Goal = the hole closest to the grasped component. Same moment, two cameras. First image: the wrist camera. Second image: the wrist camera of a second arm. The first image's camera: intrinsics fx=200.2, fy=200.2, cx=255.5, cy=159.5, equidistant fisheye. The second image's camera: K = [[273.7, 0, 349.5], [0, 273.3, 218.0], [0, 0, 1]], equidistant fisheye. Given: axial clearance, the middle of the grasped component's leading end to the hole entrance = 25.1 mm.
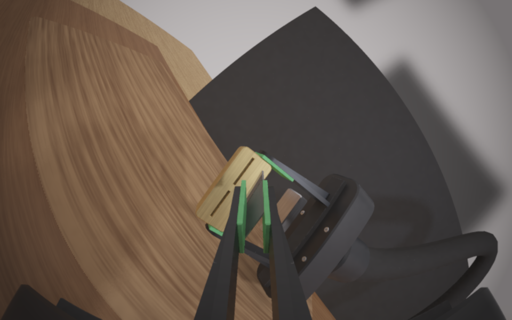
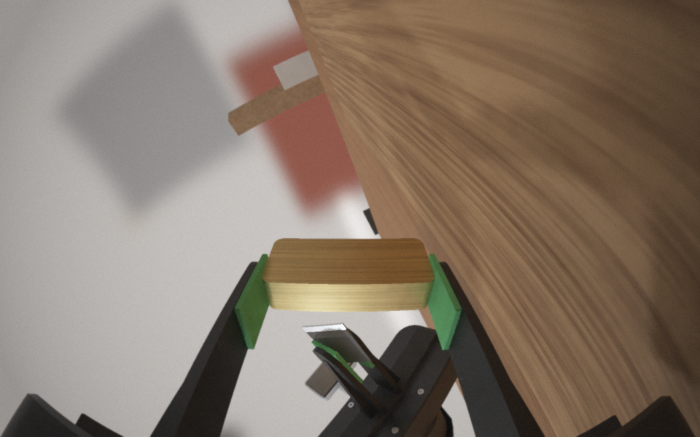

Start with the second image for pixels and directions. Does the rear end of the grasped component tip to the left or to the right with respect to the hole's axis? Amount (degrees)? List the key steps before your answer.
Tip at (321, 325)
30 mm back along its center line: (347, 355)
If it were straight, that would be at (325, 356)
The difference has a component of 21.1 px to the right
At about 1.77 px/mm, that's 21.1 / 1.77 = 11.9 mm
Its rear end leans asin(11.9 / 30) = 23° that way, so its tip points to the left
So: right, 23 degrees
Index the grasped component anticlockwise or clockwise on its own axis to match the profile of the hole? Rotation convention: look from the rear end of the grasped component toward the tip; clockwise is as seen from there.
clockwise
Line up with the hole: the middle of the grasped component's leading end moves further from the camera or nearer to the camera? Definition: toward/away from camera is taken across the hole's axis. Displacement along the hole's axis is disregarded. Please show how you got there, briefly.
The second image: tip at (321, 325), hole at (311, 282)
The first image: tip at (253, 185), hole at (243, 171)
Let g be the gap along the axis, d the offset away from the second image's camera, and s the offset to the right in the second image
s ≈ 2.3 mm
In the second image it looks 21.8 mm out along the axis: 0.73 g - 0.69 d + 0.01 s = 21.8
In the first image it looks 10.2 mm out along the axis: 0.22 g - 0.97 d - 0.14 s = 10.2
Solving: g = 24.9 mm, d = -5.2 mm
So: further
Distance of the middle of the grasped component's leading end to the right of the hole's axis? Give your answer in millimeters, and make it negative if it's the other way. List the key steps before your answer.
Tip at (321, 325), hole at (311, 282)
Gap along the axis ≈ 25.1 mm
Pushed straight in, it lands at (317, 290)
Its miss has a component of 5.3 px to the right
Scale that way ≈ 2.29 px/mm
Offset = 5.3 / 2.29 = 2.3 mm
So: 2.3
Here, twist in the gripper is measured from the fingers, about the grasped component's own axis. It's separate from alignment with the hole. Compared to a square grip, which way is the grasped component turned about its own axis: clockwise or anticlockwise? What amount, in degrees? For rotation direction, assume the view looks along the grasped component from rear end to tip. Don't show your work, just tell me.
clockwise, 28 degrees
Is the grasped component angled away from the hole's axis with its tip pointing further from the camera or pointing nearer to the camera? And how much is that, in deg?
further, 7 degrees
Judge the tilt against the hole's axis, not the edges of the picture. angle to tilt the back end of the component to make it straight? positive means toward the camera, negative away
-7°
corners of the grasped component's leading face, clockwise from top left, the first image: (261, 170), (263, 171), (245, 199), (244, 198)
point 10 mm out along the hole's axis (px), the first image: (246, 173)
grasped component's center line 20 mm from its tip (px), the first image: (253, 205)
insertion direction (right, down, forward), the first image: [-0.23, -0.08, 0.97]
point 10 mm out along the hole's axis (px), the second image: (313, 298)
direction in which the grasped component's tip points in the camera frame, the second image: [-0.41, -0.81, -0.43]
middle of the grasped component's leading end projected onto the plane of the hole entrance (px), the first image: (246, 178)
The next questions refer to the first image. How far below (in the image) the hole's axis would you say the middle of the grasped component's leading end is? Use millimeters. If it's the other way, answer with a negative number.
5.3
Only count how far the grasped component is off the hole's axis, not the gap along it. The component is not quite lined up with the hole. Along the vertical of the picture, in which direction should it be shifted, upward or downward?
Upward
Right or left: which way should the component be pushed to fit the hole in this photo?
It should be pushed to the left.
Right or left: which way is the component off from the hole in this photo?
It's off to the right.
